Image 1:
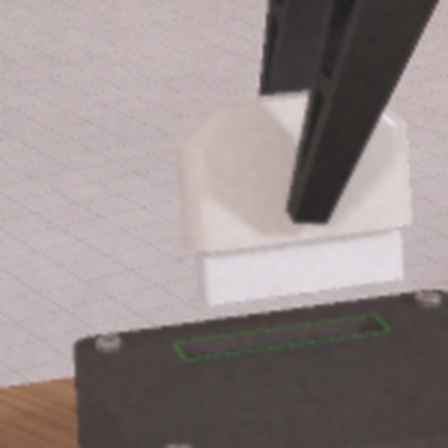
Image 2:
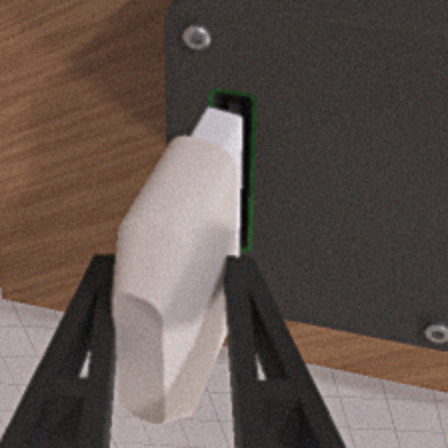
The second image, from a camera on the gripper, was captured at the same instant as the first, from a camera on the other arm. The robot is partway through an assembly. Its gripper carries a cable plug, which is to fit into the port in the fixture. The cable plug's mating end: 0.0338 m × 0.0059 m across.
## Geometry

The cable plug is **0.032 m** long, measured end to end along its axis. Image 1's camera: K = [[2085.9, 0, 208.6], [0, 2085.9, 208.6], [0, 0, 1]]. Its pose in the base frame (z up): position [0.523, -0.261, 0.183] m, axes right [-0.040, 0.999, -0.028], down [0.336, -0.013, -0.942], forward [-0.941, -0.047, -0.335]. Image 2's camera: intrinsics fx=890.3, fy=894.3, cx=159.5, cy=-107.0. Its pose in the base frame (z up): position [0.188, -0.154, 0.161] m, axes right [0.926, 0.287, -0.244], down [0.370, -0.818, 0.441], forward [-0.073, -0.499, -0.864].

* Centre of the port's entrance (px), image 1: (282, 337)
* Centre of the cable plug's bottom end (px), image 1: (302, 290)
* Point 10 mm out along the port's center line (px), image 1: (281, 280)
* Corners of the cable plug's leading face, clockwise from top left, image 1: (198, 300), (392, 273), (405, 279), (207, 307)
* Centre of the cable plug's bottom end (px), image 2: (223, 192)
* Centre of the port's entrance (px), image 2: (231, 174)
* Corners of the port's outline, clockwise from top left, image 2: (213, 91), (252, 97), (247, 249), (211, 242)
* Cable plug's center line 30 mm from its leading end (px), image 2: (146, 347)
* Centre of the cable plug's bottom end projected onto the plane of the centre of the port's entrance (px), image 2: (232, 158)
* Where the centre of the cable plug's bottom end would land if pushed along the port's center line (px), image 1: (302, 334)

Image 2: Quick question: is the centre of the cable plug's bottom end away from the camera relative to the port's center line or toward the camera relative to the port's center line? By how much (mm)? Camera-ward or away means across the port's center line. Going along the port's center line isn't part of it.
Toward, 3.5 mm

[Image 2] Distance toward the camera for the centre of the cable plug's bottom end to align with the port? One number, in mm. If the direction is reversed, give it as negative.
-3.5

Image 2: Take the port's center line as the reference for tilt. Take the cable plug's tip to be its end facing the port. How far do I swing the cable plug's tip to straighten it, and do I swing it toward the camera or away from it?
1.9°, away from the camera

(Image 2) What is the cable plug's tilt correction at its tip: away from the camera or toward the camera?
The tip needs 1.9° away from the camera.

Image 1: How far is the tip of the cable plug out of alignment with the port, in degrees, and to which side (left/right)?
3.2 degrees, right

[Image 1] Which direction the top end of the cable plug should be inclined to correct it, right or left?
It should be inclined to the right.

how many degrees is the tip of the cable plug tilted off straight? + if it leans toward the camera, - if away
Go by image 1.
+9.2°

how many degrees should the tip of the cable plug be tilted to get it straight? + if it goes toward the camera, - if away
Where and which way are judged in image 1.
-9.2°
